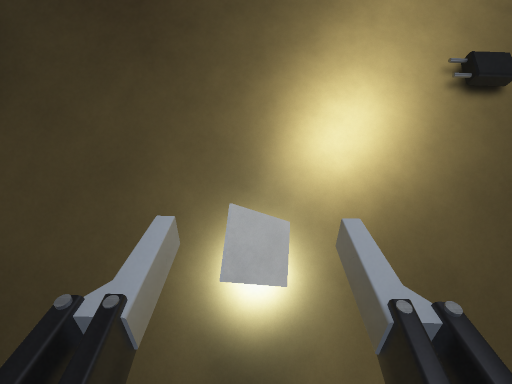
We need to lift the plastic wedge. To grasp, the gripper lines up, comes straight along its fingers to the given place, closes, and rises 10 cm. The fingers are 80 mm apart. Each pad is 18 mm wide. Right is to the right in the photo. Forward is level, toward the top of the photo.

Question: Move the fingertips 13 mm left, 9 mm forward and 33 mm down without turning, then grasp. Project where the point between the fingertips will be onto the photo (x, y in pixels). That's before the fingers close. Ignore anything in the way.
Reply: [236, 227]

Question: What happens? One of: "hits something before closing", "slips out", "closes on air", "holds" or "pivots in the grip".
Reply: closes on air

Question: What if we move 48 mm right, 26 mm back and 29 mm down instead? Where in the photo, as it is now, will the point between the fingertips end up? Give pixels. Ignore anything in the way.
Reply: [341, 285]

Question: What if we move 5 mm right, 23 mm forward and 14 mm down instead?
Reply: [266, 197]

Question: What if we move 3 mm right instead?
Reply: [263, 231]

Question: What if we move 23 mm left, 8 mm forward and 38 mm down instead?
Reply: [222, 230]

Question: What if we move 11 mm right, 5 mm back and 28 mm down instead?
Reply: [276, 248]

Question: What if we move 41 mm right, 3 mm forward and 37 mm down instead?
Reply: [321, 237]

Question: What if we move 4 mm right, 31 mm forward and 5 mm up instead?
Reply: [264, 169]

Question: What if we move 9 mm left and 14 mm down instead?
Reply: [240, 236]
